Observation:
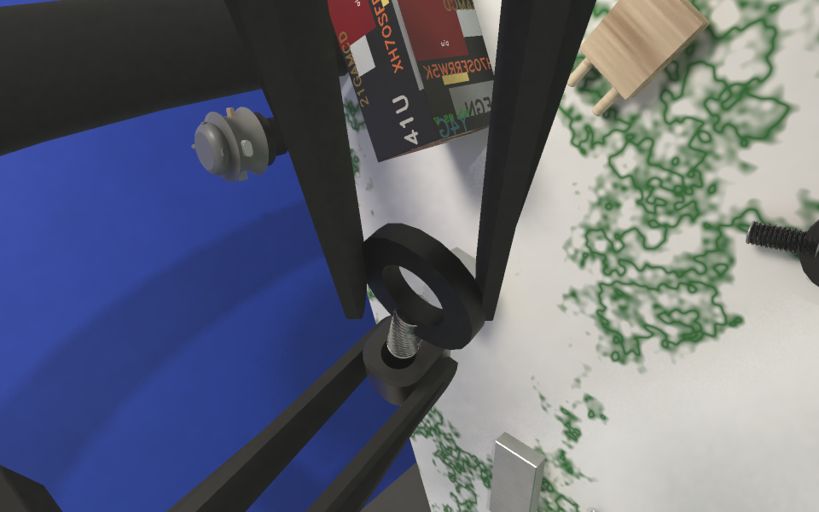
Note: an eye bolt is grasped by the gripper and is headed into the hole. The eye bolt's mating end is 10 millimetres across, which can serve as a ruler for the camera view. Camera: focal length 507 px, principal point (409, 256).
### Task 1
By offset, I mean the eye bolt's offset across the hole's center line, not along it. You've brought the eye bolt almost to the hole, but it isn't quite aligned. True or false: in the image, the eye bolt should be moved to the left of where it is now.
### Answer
True
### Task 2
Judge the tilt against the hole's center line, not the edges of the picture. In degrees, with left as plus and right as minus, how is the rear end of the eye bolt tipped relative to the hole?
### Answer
-9°
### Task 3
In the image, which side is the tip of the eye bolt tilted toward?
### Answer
Left
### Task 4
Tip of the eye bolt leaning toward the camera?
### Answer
No
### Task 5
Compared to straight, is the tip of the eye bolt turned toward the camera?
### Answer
No
